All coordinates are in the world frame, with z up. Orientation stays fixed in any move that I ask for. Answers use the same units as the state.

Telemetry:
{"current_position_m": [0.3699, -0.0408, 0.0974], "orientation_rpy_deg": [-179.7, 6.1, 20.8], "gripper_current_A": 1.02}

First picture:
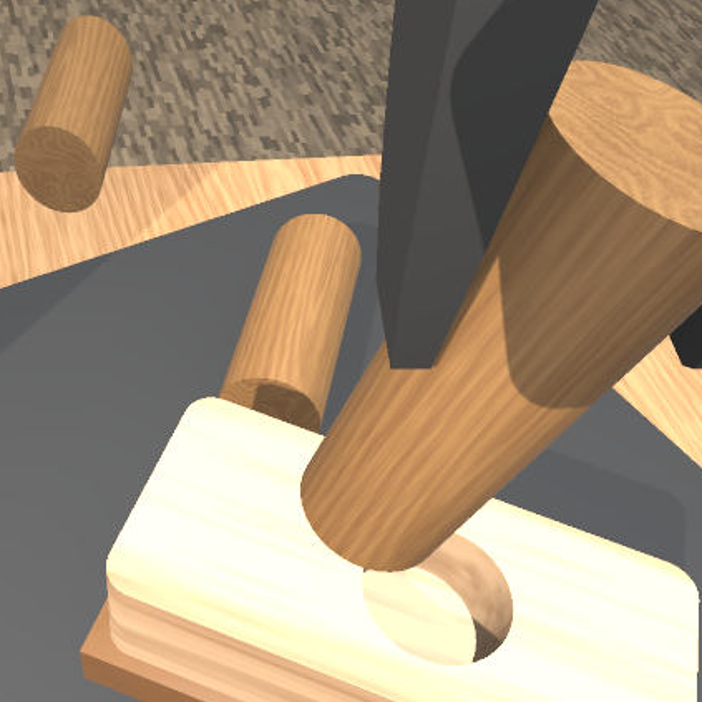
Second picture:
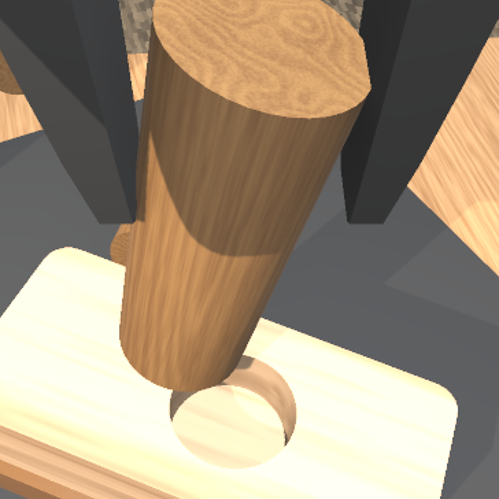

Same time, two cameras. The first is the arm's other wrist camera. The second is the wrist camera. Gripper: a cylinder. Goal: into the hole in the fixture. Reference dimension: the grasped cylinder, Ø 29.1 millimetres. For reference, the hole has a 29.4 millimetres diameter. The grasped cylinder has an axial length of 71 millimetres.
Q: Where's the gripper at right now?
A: [0.3699, -0.0408, 0.0974]
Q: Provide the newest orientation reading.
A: [-179.7, 6.1, 20.8]
